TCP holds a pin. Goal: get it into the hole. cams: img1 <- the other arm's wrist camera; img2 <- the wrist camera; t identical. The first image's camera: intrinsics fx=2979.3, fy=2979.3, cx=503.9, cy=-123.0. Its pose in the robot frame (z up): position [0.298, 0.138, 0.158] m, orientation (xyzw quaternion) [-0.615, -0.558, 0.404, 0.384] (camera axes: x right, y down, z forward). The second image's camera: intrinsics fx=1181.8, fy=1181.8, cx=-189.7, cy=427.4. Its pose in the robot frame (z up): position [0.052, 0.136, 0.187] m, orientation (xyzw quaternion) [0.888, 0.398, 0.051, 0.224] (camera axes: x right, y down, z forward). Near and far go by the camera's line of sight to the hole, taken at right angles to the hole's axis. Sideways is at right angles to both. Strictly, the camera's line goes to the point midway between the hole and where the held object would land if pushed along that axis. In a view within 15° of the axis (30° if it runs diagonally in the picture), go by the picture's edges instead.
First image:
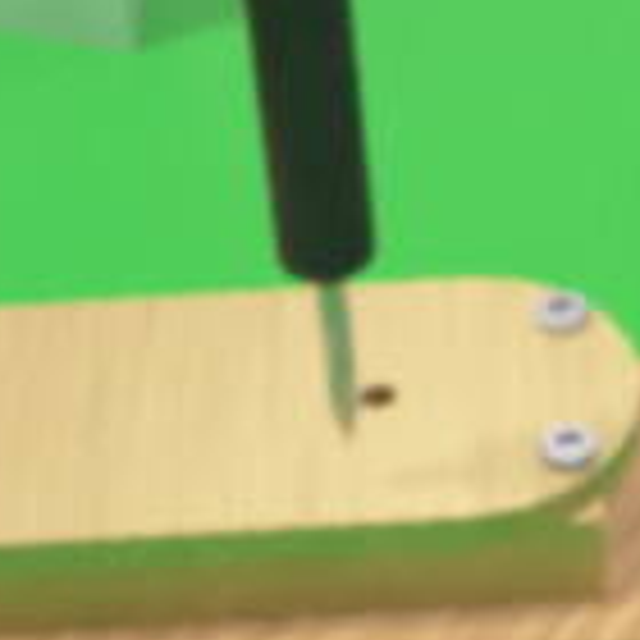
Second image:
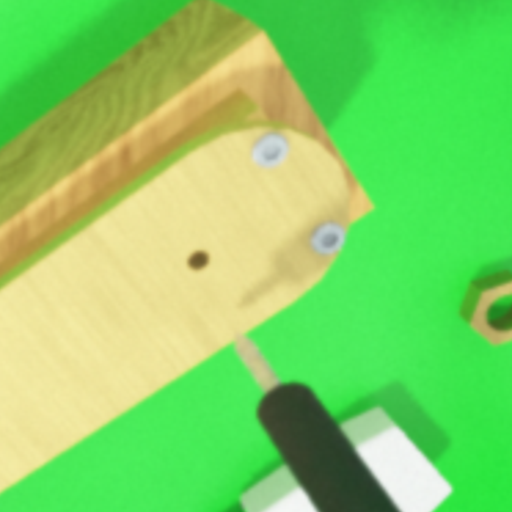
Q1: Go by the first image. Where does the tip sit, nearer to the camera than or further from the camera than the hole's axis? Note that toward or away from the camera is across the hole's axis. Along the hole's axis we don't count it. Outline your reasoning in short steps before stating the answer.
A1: The first image: tip at (349, 443), hole at (378, 396)
The second image: tip at (235, 332), hole at (198, 260)
Let g be the gap along the axis, d the offset away from the first image's camera, and s the offset to the right in the first image
s ≈ -2.5 mm
In the first image it looks -3.0 mm out along the axis: 0.76 g + 0.65 d = -3.0
In the second image it looks 10.1 mm out along the axis: 0.51 g - 0.85 d - 0.11 s = 10.1
Solving: g = 3.9 mm, d = -9.2 mm
=> Nearer
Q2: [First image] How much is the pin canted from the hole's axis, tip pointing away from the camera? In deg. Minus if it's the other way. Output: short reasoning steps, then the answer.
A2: If it were straight, the pin would be seen about 48° from end-on
It's seen about 47° from end-on
Its back end leans 48 - 47 = 1° nearer to the camera, so its tip points further from the camera
=> 1
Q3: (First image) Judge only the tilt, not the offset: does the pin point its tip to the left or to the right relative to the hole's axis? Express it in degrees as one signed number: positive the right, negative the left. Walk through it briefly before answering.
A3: Tip at (349, 443)
30 mm back along its center line: (309, 98)
If it were straight, that would be at (305, 92)
The difference has a component of 2.7 px to the right
At about 15.62 px/mm, that's 2.7 / 15.62 = 0.2 mm
Its back end leans asin(0.2 / 30) = 0° that way
=> 0
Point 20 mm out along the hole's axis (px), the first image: (353, 176)
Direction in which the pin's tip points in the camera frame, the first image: [0.06, 0.84, 0.54]
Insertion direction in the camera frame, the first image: [0.07, 0.85, 0.52]
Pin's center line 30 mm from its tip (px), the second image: (330, 472)
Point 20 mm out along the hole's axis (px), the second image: (250, 337)
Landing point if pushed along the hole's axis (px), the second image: (225, 318)
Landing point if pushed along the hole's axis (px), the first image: (354, 486)
